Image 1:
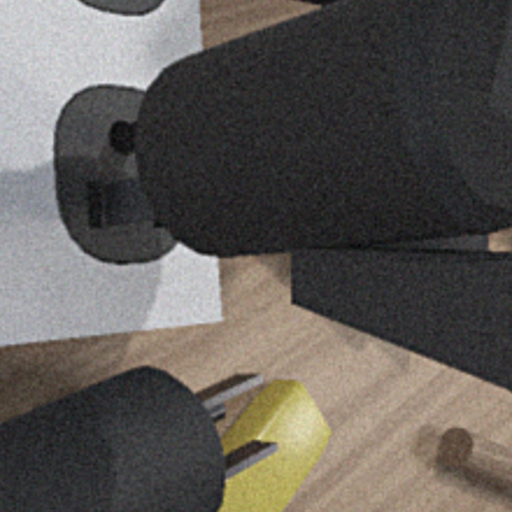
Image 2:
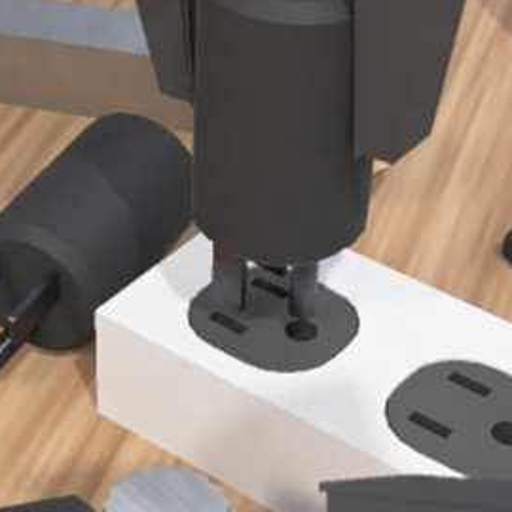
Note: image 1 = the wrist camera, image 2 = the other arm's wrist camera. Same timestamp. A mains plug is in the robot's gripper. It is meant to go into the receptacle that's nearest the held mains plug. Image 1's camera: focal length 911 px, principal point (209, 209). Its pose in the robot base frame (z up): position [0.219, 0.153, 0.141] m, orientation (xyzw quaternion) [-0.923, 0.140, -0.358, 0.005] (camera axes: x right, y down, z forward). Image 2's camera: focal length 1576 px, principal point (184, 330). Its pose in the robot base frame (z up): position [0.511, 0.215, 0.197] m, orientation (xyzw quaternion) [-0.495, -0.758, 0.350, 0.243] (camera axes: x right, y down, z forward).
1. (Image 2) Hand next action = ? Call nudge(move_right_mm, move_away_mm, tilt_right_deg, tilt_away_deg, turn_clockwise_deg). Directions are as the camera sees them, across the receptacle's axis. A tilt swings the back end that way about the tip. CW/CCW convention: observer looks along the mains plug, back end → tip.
nudge(0.2, -0.4, 0, 0, 0)
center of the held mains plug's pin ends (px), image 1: (138, 173)
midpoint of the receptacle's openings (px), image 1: (125, 174)
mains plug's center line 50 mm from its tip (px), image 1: (397, 116)
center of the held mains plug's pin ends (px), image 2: (273, 299)
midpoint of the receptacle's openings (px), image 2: (273, 317)
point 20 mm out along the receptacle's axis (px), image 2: (280, 223)
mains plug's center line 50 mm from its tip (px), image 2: (291, 41)
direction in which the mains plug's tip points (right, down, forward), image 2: [-0.02, 0.77, 0.63]
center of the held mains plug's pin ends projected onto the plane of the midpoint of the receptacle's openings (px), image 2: (272, 315)
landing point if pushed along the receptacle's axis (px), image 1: (125, 176)

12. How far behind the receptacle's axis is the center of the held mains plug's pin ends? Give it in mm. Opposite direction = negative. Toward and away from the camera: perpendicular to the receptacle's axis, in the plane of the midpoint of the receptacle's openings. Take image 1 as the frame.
-0.3
